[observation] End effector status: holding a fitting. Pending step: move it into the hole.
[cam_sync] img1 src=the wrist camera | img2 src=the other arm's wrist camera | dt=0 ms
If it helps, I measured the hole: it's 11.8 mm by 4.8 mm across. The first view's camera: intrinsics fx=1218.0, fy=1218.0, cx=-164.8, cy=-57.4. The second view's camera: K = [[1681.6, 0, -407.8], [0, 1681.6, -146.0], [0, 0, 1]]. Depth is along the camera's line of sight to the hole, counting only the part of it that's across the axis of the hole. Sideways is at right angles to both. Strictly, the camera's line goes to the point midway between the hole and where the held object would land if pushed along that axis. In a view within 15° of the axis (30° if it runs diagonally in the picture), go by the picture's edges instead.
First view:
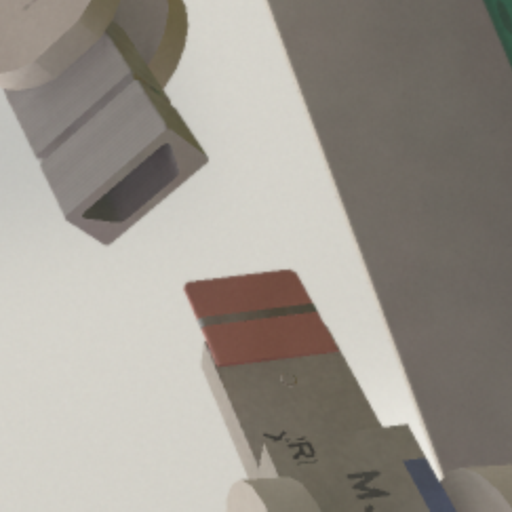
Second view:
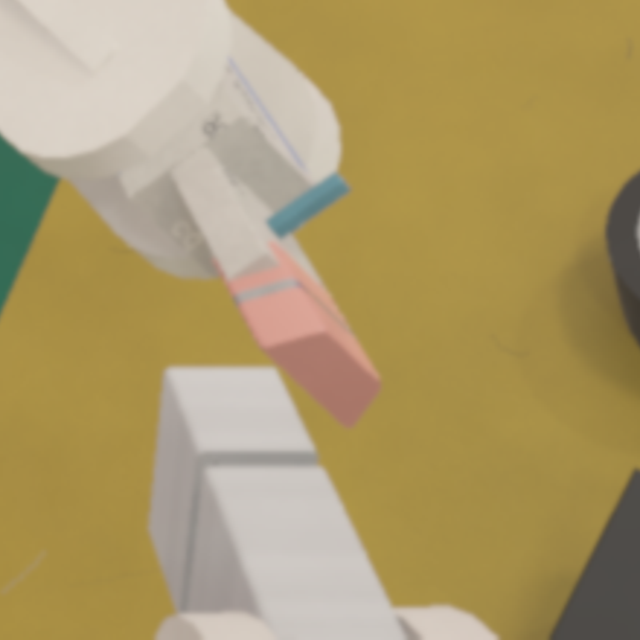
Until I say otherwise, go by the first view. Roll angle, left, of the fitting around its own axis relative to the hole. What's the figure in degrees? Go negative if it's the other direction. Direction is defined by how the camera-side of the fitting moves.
-42
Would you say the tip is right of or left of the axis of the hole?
Right
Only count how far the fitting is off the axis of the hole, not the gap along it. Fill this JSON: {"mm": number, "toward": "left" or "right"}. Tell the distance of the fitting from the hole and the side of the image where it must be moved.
{"mm": 3.4, "toward": "left"}
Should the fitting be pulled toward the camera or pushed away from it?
pulled
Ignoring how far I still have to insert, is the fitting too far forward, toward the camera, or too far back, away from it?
It's too far back.
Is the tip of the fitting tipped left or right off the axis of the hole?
Right
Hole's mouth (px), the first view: (136, 189)
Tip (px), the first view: (236, 290)
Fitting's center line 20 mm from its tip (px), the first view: (322, 467)
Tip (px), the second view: (330, 374)
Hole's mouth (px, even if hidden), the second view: (211, 453)
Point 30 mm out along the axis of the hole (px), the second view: (111, 205)
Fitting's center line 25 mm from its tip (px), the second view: (211, 169)
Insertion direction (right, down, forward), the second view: [-0.06, 0.37, -0.93]
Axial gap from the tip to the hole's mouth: 8.5 mm
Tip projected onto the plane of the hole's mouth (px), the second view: (373, 456)
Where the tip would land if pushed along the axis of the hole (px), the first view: (199, 229)
